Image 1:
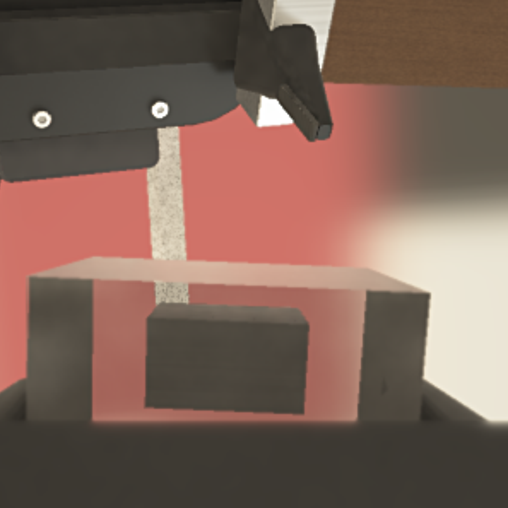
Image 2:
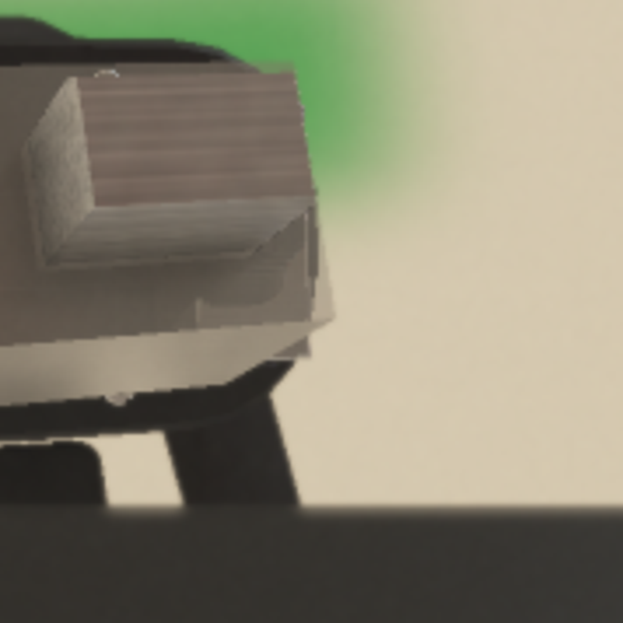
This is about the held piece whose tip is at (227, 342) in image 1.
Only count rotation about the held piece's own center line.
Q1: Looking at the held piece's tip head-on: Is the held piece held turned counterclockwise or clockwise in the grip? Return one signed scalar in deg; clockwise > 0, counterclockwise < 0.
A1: -2

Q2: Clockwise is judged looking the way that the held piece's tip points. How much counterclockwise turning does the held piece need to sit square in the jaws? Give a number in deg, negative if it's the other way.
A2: 2

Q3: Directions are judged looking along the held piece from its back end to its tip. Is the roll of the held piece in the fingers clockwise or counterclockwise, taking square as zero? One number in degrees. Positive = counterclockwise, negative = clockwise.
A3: -2
